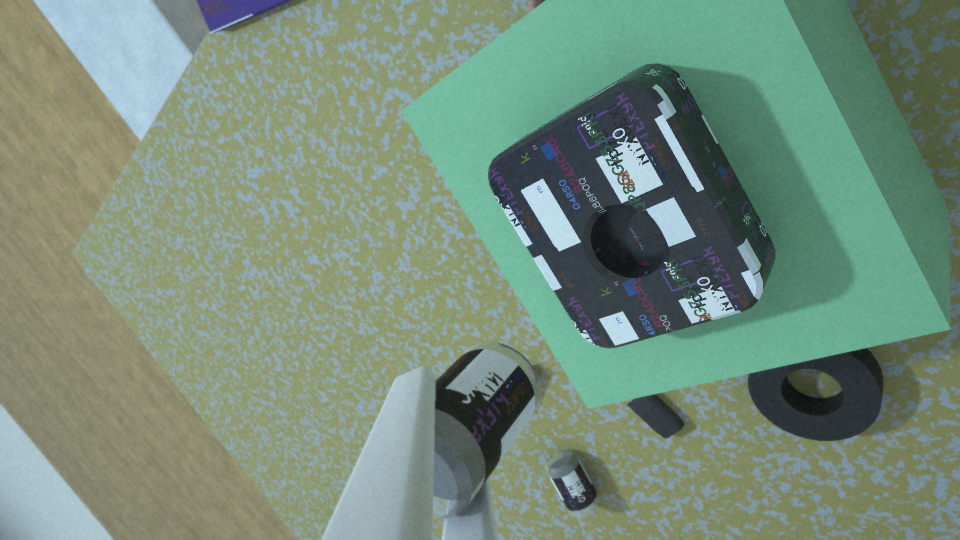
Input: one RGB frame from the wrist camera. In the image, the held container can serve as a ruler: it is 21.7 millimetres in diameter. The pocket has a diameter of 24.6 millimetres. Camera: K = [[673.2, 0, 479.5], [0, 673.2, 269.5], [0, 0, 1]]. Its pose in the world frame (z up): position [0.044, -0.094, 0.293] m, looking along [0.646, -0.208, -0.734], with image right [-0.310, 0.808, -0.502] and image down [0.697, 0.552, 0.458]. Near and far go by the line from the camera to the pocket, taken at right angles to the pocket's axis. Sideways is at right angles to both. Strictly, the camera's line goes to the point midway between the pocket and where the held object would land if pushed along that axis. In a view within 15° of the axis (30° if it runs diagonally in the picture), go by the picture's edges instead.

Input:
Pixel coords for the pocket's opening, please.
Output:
[624, 246]
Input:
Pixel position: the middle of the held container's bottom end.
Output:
[502, 378]
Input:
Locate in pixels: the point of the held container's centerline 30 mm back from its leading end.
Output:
[442, 449]
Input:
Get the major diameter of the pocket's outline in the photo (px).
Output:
79 px
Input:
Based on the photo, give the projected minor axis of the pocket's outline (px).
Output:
66 px
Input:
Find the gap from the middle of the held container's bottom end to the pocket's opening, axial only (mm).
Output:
72.2 mm
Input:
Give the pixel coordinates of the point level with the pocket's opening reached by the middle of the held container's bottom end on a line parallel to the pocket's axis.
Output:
[610, 248]
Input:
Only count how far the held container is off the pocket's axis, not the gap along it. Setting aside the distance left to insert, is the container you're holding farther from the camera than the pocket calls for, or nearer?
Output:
Farther
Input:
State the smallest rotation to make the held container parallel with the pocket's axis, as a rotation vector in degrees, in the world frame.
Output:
[0, 9, 0]
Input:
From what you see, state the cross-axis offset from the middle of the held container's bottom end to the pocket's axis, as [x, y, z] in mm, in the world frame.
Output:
[-3.8, 3.6, 0.0]
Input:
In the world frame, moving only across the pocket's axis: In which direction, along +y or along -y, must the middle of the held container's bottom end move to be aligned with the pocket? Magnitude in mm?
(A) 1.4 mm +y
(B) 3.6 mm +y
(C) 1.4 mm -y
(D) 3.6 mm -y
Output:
B
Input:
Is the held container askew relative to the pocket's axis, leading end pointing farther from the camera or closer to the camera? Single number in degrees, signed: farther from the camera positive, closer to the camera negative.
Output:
9
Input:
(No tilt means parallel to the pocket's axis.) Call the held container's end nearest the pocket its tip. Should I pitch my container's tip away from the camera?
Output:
No.
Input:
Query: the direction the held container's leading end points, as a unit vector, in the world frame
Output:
[0.16, -0.01, -0.99]
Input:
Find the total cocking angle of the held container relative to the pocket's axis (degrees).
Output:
9°
